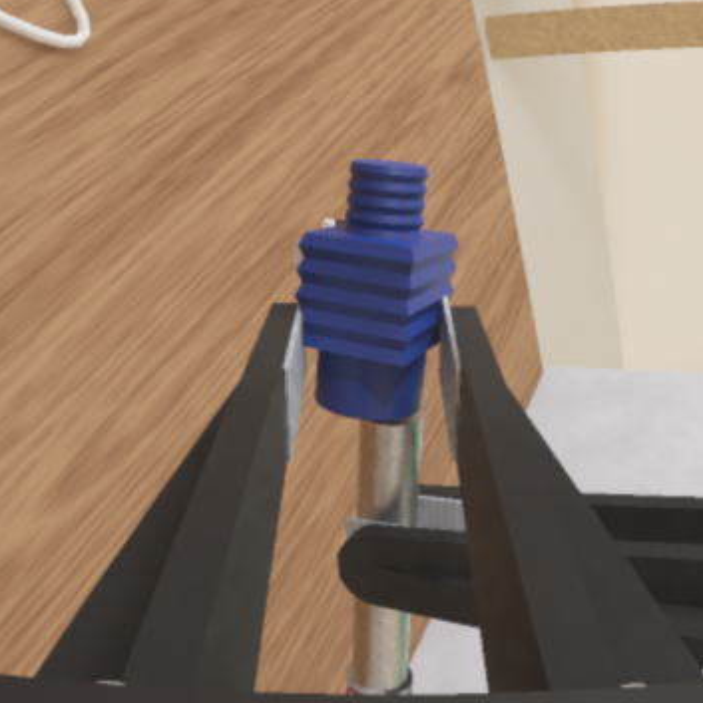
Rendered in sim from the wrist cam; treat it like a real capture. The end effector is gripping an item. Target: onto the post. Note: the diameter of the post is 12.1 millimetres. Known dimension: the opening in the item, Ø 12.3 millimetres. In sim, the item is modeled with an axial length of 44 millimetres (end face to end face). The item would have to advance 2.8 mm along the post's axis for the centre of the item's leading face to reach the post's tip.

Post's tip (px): (391, 412)
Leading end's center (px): (367, 402)
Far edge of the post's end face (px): (392, 400)
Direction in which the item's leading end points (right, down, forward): [-0.10, 0.96, 0.26]
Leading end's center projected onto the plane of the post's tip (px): (367, 416)
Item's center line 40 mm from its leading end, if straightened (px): (377, 188)
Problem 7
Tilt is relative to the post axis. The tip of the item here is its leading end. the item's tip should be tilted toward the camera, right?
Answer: no
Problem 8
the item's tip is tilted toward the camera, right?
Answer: yes
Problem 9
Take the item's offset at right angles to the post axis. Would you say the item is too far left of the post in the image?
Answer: Yes
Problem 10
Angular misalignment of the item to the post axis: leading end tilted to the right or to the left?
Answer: Left
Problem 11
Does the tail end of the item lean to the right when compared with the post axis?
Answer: Yes
